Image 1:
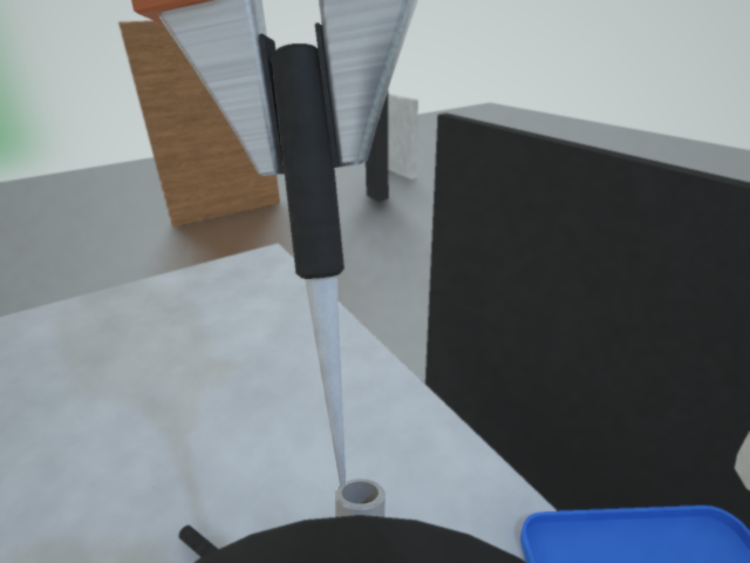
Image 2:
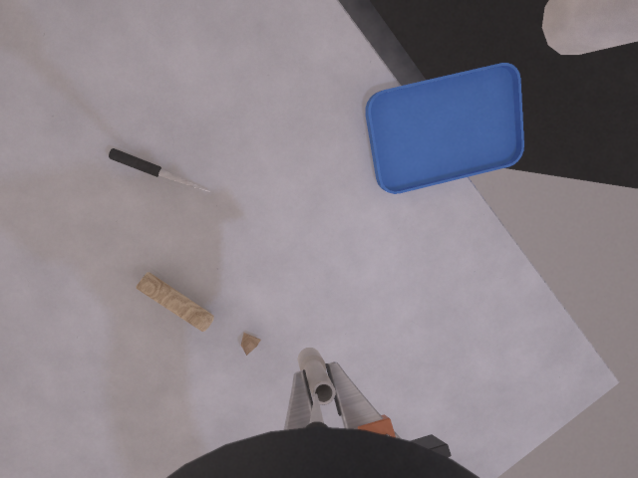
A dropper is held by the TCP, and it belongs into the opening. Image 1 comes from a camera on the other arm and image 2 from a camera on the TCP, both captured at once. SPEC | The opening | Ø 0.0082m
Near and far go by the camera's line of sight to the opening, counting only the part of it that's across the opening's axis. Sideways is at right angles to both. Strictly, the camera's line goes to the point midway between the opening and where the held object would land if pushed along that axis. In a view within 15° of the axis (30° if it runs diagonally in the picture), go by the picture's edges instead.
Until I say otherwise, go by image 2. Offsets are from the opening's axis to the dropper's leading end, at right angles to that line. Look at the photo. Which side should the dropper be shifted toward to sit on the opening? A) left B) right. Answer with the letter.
B

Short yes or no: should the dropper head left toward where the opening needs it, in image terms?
No

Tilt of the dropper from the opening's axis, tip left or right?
Right

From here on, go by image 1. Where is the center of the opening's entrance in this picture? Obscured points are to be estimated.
(360, 492)

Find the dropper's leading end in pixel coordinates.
(343, 485)

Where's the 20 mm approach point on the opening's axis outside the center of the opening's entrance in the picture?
(360, 407)

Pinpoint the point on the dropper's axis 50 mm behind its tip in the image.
(319, 263)

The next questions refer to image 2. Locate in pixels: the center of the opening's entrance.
(323, 393)

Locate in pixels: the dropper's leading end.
(316, 395)

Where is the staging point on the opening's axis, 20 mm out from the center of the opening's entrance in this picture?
(329, 406)

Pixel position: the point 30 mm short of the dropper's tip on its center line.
(316, 417)

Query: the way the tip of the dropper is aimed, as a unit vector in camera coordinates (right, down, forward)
[0.02, 0.09, 1.00]

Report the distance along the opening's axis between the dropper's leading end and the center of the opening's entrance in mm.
1.4 mm

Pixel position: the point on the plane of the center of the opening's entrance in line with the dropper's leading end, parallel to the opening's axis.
(315, 394)

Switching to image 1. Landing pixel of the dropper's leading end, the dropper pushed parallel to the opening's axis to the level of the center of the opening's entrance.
(343, 491)

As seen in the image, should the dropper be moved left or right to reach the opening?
Right

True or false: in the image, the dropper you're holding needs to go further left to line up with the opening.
False

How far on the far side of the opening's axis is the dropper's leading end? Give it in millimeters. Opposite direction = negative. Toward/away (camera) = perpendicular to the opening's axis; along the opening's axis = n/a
0.5
